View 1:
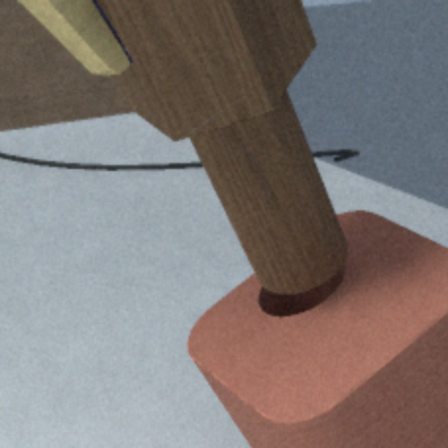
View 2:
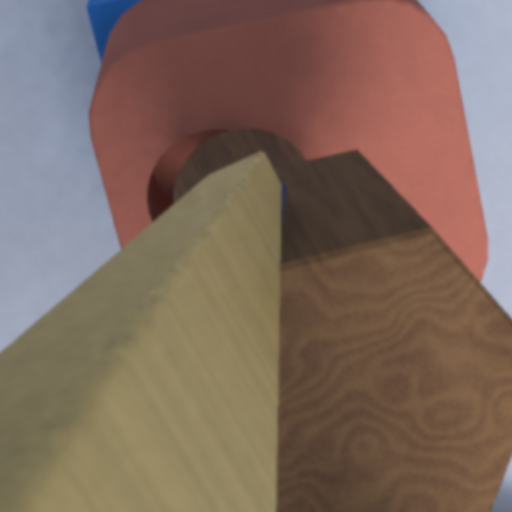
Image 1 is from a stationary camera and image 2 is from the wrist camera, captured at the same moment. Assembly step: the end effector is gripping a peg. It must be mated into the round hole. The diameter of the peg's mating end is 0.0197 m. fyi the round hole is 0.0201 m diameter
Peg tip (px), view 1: (301, 259)
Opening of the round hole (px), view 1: (301, 283)
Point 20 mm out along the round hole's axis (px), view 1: (260, 208)
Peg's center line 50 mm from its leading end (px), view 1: (207, 44)
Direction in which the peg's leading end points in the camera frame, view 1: [0.29, 0.61, 0.73]
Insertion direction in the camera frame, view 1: [0.38, 0.65, 0.66]
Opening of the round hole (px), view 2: (218, 196)
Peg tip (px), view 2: (245, 197)
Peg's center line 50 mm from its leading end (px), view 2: (313, 321)
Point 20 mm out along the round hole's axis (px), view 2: (221, 244)
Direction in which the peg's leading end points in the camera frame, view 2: [-0.30, -0.21, 0.93]
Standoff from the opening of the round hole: 7 mm
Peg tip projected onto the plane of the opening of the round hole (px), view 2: (243, 181)
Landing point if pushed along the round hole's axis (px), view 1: (315, 285)
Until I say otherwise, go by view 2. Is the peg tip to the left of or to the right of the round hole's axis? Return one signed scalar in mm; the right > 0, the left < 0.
4
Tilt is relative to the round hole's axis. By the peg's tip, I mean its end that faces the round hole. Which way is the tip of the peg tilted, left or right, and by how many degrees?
Left, 6 degrees
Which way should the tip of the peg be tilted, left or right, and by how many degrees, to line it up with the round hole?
Right, 6 degrees
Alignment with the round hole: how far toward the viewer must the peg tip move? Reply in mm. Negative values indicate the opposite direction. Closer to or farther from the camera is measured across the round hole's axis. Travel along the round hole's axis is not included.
-2
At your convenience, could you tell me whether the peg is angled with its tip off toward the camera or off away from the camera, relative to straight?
Away
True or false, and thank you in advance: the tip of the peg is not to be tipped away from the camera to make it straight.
True
